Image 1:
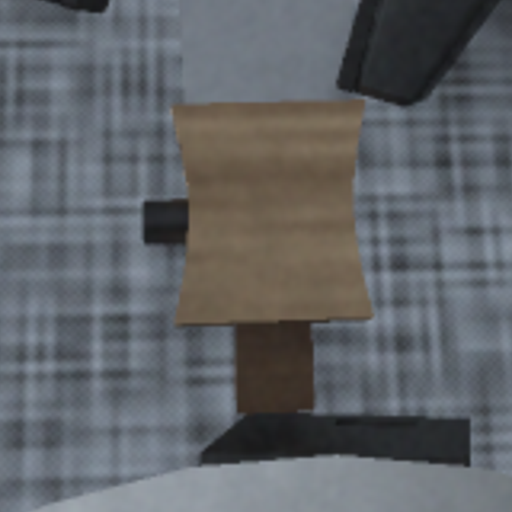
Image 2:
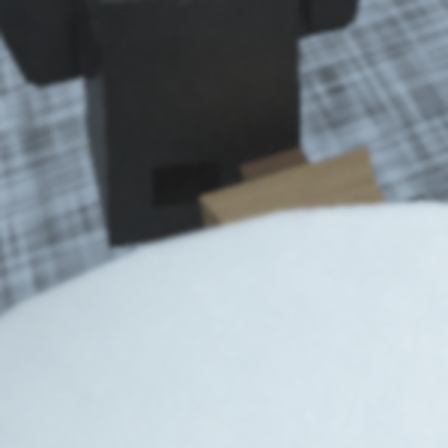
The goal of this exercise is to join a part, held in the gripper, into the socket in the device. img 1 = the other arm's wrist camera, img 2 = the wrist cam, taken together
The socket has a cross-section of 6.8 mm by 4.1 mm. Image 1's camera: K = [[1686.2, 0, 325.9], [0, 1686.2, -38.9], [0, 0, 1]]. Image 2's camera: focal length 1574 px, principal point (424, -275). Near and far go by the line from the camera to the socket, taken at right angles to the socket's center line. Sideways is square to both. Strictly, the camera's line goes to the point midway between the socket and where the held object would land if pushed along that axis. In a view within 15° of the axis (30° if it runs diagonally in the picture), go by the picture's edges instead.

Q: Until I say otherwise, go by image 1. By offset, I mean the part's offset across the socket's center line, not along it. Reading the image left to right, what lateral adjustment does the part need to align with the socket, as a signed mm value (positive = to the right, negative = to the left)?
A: +8.5 mm
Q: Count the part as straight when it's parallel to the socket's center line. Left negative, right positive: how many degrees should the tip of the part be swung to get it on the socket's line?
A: -3°
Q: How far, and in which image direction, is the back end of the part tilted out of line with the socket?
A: 3° to the left
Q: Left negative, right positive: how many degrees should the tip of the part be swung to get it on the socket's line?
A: -3°
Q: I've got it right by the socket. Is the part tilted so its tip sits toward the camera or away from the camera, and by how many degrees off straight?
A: Tip toward the camera, 6°
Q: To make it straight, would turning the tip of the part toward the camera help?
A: No
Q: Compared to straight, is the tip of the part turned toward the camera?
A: Yes
